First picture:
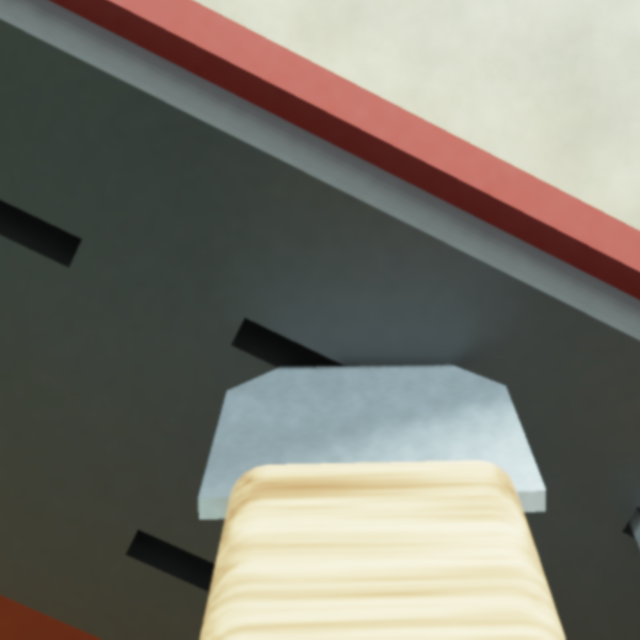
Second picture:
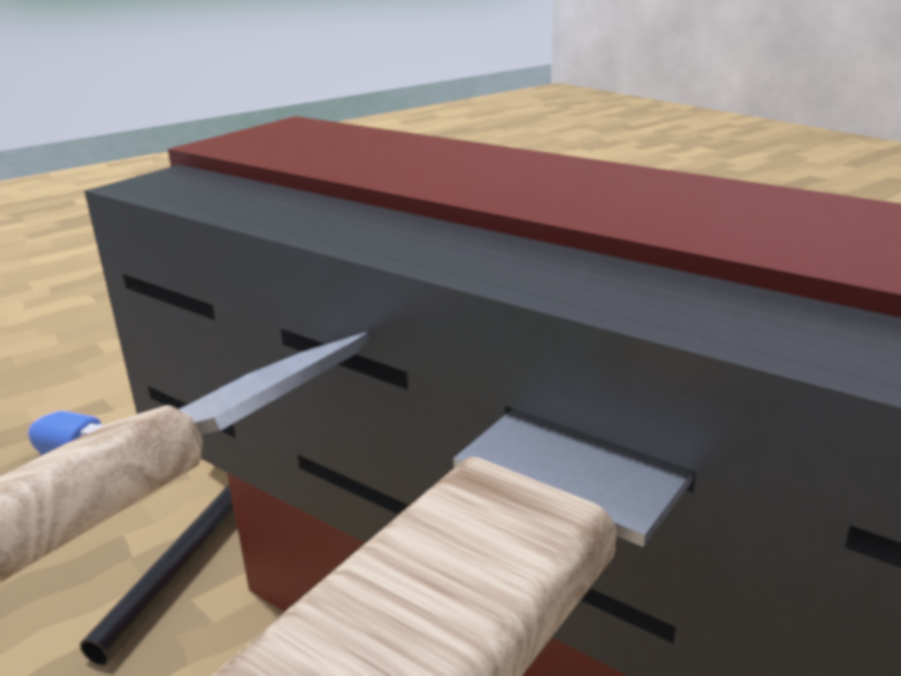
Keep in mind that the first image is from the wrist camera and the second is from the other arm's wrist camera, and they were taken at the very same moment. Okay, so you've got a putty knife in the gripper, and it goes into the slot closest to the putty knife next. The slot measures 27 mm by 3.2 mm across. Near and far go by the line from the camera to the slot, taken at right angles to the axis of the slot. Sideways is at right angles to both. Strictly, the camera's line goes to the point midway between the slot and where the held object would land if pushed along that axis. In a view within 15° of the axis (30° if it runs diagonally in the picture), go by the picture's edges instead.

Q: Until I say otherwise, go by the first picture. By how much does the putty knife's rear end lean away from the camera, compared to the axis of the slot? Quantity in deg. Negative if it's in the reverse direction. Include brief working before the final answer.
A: If it were straight, the putty knife would be seen about 19° from end-on
It's seen about 18° from end-on
Its rear end leans 19 - 18 = 1° towards the camera, so its tip points away from the camera
Final answer: -1

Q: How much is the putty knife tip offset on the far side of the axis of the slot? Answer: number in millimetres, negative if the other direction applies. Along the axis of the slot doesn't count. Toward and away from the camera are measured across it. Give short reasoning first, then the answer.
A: The first picture: tip at (365, 370), slot at (361, 390)
The second picture: tip at (334, 345), slot at (341, 357)
Let g be the gap along the axis, d the offset away from the first picture's camera, and s the offset to the right in the first picture
s ≈ 0.2 mm
In the first picture it looks -2.0 mm out along the axis: 0.34 g + 0.94 d = -2.0
In the second picture it looks -0.1 mm out along the axis: 0.79 g + 0.14 d - 0.6 s = -0.1
Solving: g = 0.4 mm, d = -2.3 mm
Final answer: -2.3

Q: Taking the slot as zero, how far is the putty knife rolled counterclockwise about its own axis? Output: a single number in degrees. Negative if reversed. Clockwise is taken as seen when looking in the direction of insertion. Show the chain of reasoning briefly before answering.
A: Across its tip, its midline runs from (279, 371) to (450, 368)
Matched to the slot, that would run from (288, 333) to (441, 405)
So it's rolled about 27° counterclockwise
Final answer: 27

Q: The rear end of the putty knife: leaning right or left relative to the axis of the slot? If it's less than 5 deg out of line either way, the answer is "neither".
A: neither
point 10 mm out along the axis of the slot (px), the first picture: (359, 428)
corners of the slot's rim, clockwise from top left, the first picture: (244, 317), (490, 435), (474, 461), (230, 345)
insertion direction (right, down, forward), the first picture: [-0.02, -0.27, 0.96]
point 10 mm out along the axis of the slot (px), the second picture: (294, 384)
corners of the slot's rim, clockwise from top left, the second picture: (280, 327), (407, 371), (408, 390), (282, 345)
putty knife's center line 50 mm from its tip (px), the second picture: (27, 510)
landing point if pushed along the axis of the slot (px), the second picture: (336, 343)
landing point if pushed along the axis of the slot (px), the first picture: (365, 368)

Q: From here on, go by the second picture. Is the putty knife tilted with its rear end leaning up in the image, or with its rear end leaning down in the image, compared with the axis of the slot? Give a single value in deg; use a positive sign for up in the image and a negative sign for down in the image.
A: 1
